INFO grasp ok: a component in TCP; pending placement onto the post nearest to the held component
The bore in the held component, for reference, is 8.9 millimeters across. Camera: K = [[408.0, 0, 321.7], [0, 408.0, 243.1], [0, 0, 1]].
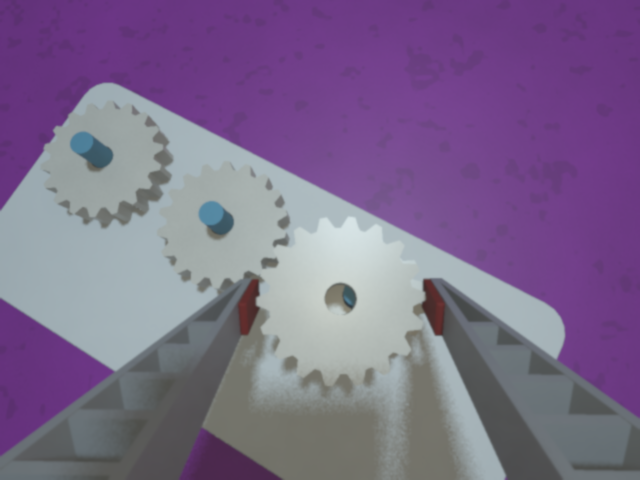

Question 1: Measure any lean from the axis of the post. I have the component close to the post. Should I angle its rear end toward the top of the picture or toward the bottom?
Top

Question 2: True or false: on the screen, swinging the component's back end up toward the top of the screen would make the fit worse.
False

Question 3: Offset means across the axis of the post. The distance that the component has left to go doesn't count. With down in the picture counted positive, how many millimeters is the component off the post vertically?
2 mm

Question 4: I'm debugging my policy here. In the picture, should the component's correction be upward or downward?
Upward

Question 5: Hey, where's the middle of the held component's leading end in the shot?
(339, 299)

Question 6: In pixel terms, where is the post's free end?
(356, 292)

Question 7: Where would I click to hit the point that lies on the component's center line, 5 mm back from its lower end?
(340, 299)

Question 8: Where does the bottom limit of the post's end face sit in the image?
(356, 306)

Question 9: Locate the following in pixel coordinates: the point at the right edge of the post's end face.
(370, 292)

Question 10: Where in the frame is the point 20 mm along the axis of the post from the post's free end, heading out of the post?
(359, 285)

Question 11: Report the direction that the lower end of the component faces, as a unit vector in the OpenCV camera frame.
[0.02, 0.16, 0.99]

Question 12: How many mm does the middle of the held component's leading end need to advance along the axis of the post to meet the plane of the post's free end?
Can't tell exactly from nearly end-on: about 0 to 9 mm. A look from the side would help.

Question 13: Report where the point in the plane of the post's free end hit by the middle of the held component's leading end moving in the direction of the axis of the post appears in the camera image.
(340, 300)

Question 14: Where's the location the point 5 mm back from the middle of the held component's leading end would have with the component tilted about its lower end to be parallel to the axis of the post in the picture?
(339, 298)

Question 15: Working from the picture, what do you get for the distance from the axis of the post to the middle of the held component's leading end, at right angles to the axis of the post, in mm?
6 mm
